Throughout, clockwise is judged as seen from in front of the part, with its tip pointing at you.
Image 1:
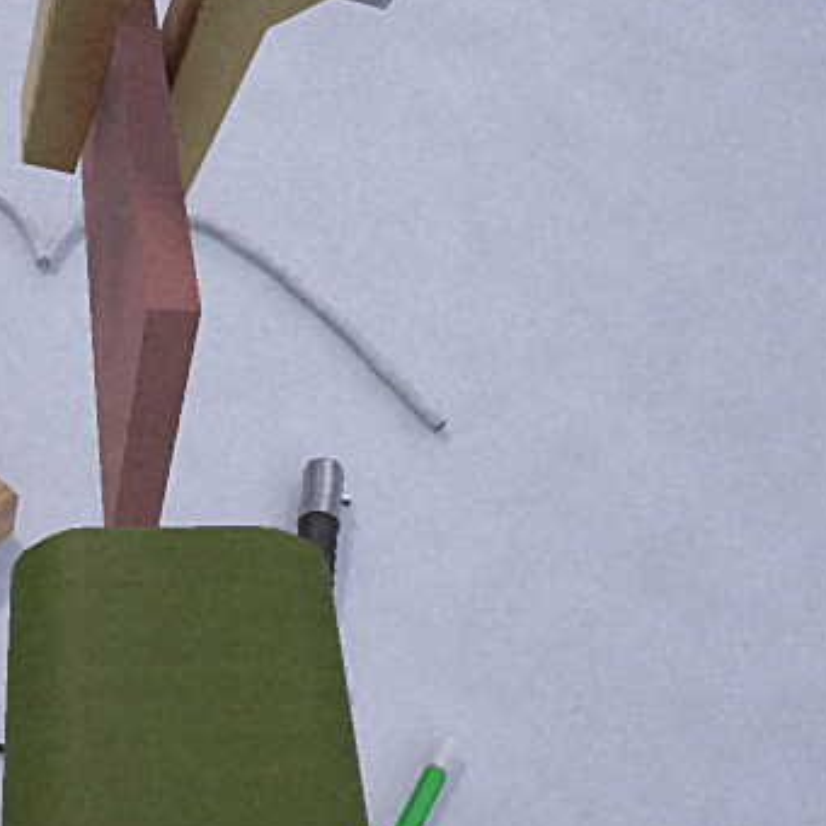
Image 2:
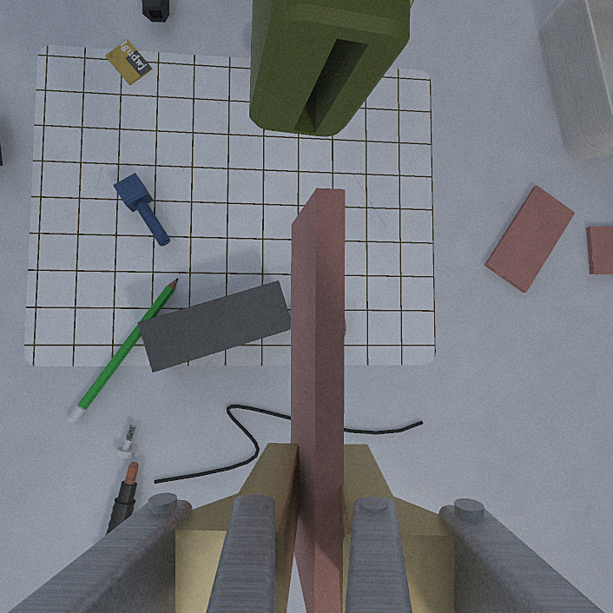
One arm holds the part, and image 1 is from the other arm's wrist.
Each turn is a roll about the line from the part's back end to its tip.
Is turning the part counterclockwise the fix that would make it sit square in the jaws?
No

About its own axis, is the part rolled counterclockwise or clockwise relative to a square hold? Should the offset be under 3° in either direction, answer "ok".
Counterclockwise
